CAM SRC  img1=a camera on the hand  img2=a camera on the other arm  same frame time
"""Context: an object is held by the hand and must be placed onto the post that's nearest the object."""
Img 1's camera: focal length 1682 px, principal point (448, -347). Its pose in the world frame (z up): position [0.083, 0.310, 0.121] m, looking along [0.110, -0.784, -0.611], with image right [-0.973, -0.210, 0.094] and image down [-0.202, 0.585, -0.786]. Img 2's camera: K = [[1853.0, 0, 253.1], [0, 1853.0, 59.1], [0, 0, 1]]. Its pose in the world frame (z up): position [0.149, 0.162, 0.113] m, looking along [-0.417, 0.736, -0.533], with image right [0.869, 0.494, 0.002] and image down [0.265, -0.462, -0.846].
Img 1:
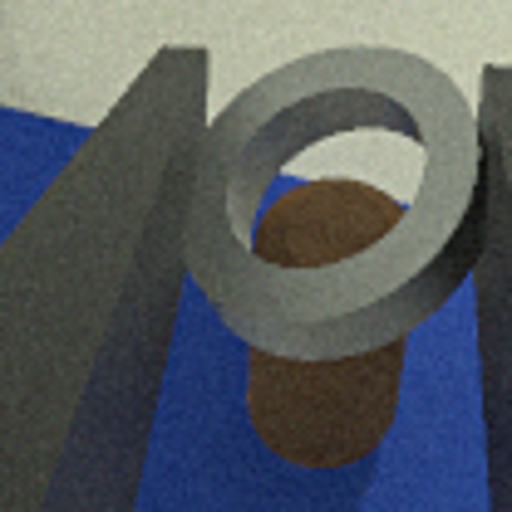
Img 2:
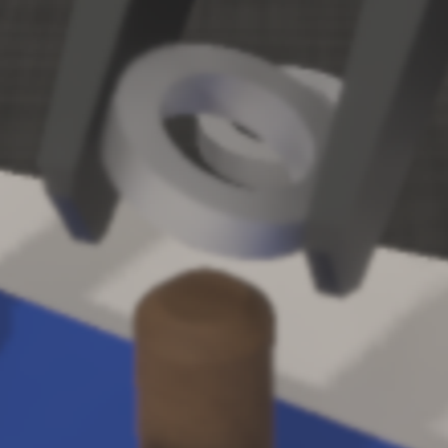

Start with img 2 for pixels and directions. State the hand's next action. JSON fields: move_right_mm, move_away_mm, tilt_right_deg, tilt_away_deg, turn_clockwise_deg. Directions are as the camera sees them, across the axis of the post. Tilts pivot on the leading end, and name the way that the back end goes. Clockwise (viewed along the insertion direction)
{"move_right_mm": -1.1, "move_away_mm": -4.1, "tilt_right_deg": -20, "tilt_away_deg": 7, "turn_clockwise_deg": 0}
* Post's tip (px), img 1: (338, 230)
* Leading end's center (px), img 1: (347, 215)
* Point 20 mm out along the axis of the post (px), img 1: (358, 24)
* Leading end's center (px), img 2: (217, 170)
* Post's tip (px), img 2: (204, 295)
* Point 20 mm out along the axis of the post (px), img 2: (200, 62)
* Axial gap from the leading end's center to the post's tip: 0.008 m
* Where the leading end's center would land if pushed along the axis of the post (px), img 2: (218, 259)
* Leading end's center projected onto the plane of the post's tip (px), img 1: (339, 293)
